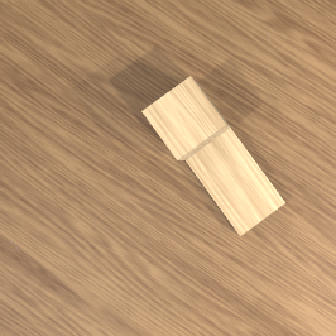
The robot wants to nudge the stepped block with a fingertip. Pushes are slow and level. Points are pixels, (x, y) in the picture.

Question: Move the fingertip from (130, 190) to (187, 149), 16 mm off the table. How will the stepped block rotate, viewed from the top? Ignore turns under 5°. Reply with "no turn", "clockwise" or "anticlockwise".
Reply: no turn
